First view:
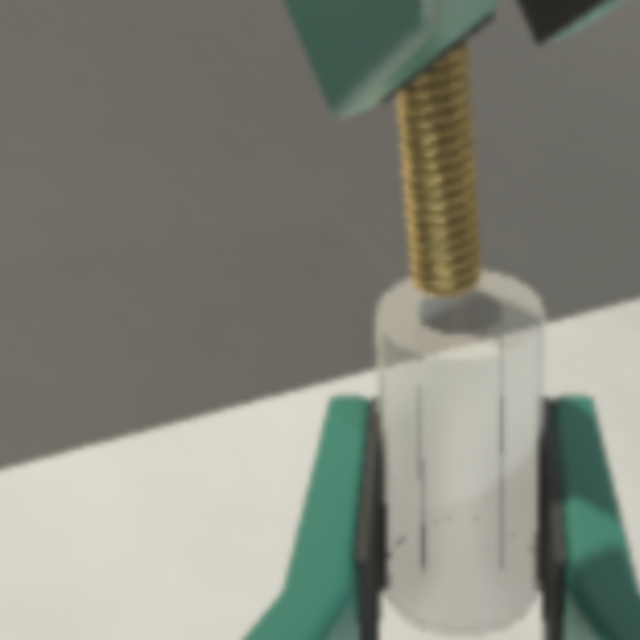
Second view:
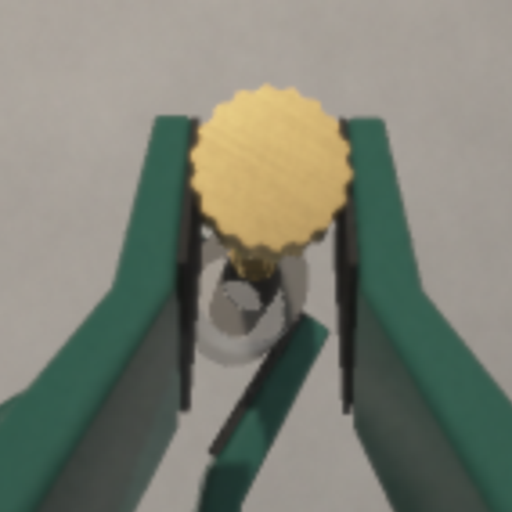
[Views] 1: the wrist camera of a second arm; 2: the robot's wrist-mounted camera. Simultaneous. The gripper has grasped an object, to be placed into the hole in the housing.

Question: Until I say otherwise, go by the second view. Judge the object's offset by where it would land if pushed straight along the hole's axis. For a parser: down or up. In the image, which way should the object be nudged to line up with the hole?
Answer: down
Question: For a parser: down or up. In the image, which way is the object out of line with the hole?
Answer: up
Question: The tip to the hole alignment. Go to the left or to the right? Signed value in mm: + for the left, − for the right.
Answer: 0.2
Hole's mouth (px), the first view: (460, 311)
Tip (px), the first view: (447, 280)
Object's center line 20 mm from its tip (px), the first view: (435, 116)
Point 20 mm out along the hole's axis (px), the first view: (459, 145)
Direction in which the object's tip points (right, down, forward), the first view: [0.05, 0.93, 0.36]
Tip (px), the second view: (254, 255)
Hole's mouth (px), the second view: (251, 277)
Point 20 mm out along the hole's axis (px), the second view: (264, 254)
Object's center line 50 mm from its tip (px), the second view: (268, 177)
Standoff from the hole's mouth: 2.5 mm
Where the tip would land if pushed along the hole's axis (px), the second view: (253, 258)
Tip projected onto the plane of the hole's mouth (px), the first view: (447, 299)
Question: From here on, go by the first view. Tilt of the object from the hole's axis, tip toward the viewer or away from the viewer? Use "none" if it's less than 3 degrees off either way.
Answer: none
